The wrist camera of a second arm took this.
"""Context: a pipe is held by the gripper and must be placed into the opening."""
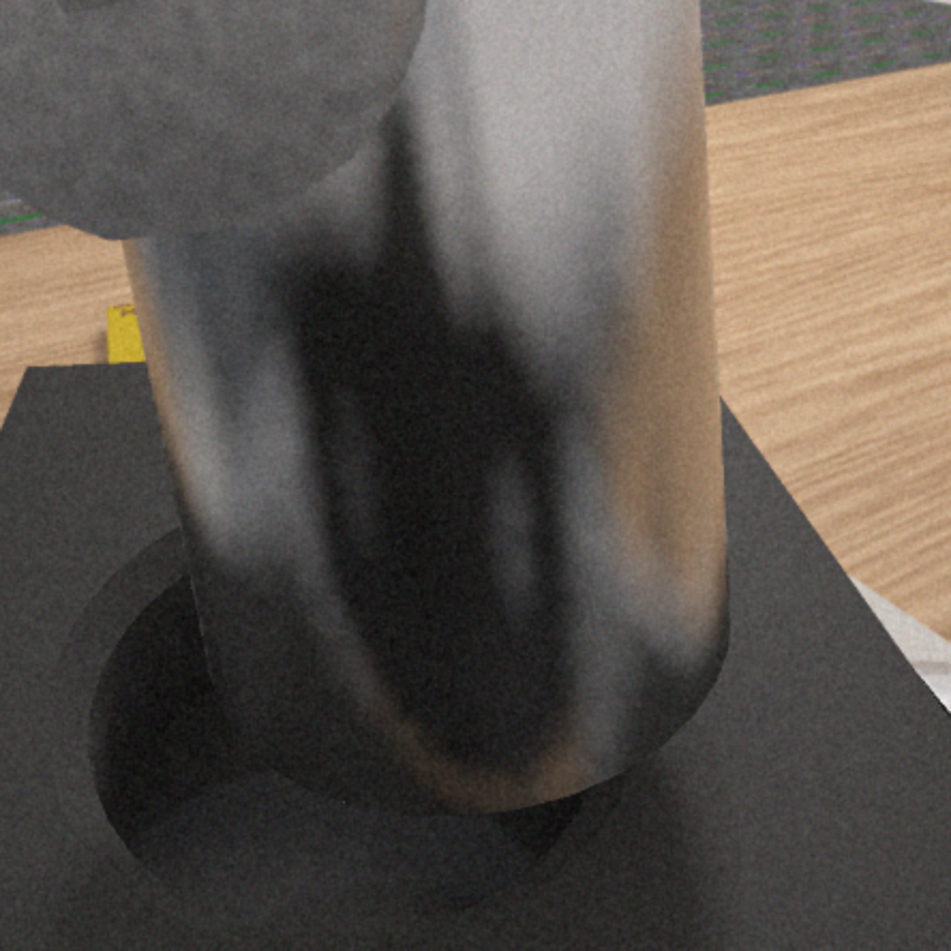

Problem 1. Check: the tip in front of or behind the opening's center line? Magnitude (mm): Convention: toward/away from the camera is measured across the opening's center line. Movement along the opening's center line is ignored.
in front, 1 mm

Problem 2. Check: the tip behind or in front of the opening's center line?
in front

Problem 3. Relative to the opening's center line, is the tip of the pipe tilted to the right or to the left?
right

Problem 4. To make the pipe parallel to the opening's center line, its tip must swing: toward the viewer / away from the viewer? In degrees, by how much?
away, 5 degrees

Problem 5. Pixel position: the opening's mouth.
x=348, y=658

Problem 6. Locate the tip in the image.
x=465, y=603

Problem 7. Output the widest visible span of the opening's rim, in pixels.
520 px

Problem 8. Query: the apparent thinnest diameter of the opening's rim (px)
402 px

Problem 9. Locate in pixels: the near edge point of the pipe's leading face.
x=476, y=814

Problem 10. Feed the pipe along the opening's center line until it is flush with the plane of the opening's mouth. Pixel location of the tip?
x=462, y=678
